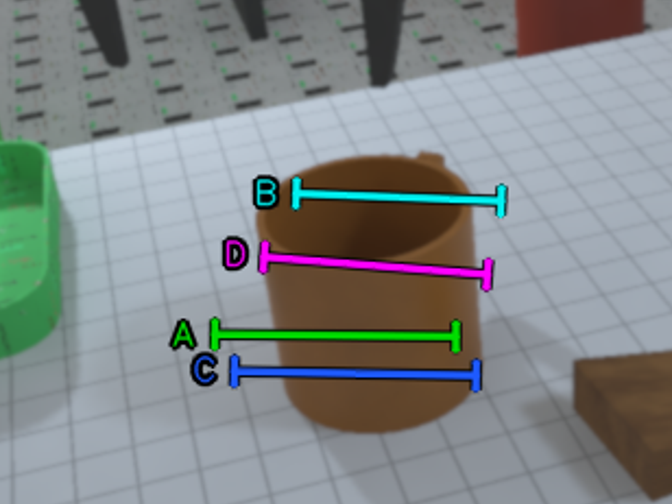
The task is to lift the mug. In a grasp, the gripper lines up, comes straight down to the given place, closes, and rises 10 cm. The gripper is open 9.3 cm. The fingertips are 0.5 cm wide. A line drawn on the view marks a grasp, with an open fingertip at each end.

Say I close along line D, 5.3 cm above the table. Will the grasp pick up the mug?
Yes.
